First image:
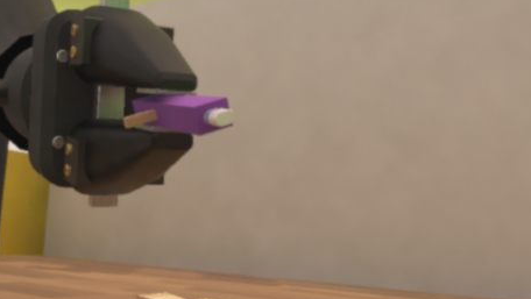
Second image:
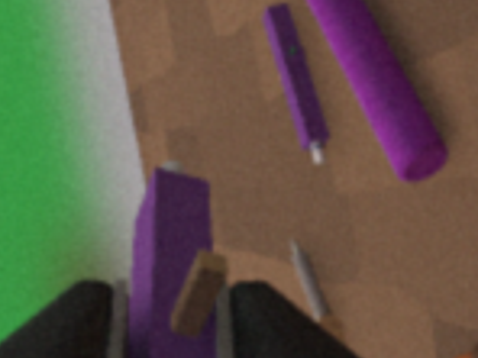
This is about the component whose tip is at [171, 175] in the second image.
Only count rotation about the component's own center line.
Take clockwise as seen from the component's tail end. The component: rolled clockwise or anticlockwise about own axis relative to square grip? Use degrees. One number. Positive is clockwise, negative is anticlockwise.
18
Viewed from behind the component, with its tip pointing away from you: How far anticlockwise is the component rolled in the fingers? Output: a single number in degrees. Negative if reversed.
-18
